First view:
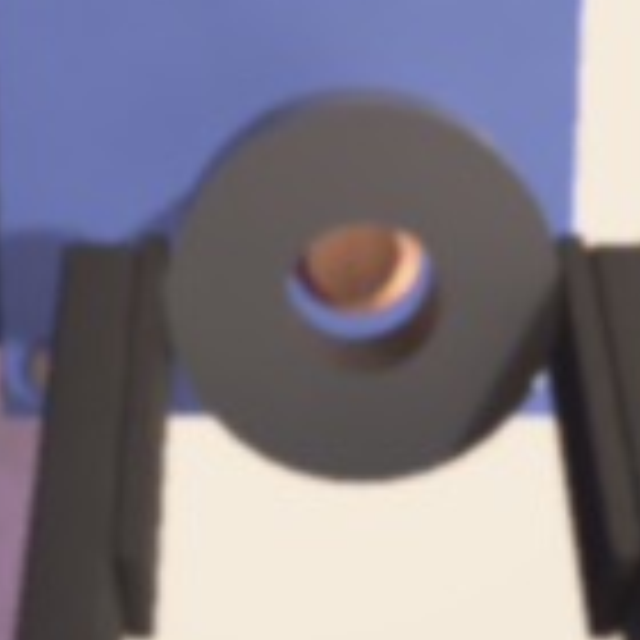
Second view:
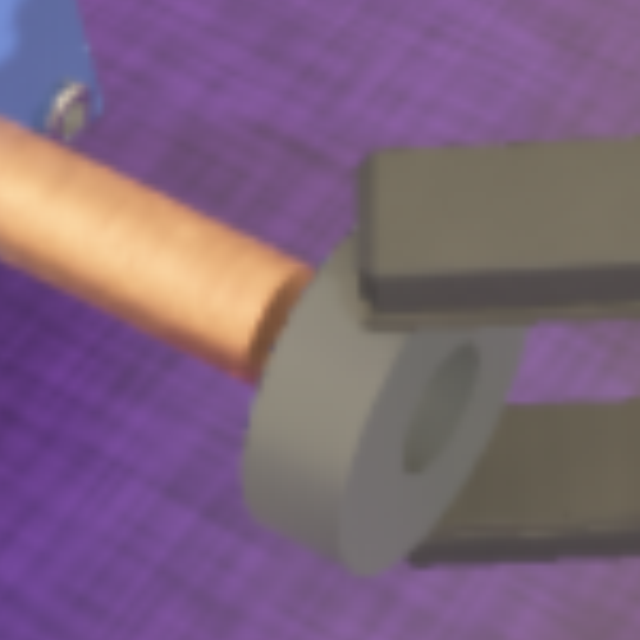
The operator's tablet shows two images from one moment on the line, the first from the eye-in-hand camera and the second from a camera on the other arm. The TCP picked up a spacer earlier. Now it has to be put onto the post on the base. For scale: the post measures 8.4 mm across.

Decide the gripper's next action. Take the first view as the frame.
It's lined up and straight, so guide it straight on.

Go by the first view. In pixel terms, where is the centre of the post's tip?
(355, 256)

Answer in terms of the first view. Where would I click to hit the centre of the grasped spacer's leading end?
(356, 267)

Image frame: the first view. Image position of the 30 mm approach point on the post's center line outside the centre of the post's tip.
(387, 422)

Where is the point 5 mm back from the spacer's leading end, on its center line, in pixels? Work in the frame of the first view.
(361, 289)

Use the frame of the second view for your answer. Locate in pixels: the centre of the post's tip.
(298, 335)

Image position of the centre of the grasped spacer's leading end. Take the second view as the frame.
(343, 360)

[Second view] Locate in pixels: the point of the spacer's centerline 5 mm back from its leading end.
(410, 394)

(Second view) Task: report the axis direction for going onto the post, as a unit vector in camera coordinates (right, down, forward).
[-0.86, -0.40, 0.32]

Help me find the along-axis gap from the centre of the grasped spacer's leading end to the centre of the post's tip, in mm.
3 mm

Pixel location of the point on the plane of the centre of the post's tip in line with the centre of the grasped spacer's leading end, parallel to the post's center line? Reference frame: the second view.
(297, 337)

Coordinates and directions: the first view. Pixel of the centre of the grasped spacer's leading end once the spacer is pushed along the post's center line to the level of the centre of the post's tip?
(354, 253)
